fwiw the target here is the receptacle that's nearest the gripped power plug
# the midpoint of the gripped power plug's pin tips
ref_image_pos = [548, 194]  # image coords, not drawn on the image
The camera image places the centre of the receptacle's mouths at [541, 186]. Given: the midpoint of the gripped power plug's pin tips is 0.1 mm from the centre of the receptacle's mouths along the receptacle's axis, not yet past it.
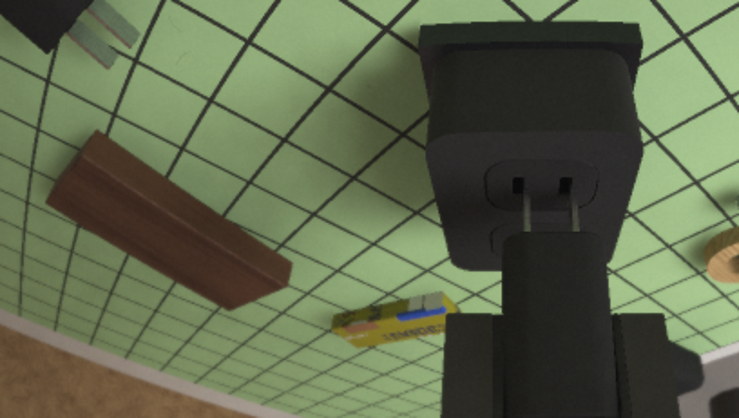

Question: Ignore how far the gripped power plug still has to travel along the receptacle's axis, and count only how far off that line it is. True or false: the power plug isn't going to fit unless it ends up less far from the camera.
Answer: True

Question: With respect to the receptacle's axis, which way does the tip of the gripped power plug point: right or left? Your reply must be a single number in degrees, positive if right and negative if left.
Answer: 0

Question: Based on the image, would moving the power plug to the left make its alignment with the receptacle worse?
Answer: No

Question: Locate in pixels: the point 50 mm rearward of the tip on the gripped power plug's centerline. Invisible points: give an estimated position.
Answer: [556, 371]

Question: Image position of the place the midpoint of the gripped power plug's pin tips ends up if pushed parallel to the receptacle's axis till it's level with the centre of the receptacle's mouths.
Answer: [548, 193]
